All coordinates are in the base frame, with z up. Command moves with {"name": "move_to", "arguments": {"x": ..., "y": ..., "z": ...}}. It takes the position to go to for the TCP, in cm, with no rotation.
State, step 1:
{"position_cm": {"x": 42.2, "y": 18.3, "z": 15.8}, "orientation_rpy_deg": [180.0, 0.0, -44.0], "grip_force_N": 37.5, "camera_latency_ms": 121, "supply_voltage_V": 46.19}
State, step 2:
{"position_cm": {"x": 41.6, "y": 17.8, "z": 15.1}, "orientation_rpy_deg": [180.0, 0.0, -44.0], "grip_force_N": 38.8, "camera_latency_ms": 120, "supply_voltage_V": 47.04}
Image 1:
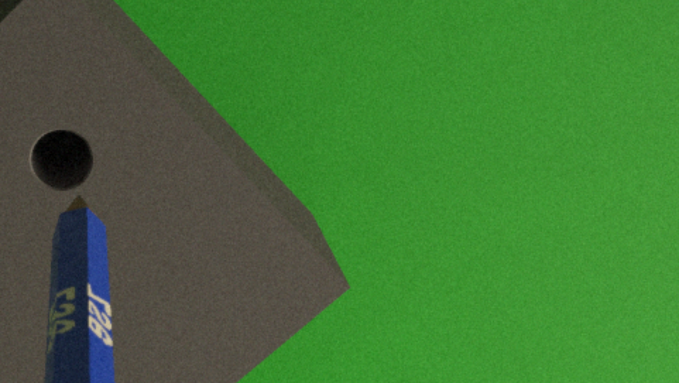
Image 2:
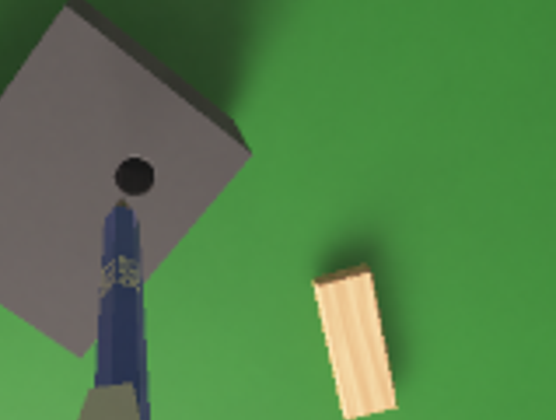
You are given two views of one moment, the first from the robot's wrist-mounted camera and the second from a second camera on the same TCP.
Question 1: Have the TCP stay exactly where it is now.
{"name": "move_to", "arguments": {"x": 41.6, "y": 17.8, "z": 15.1}}
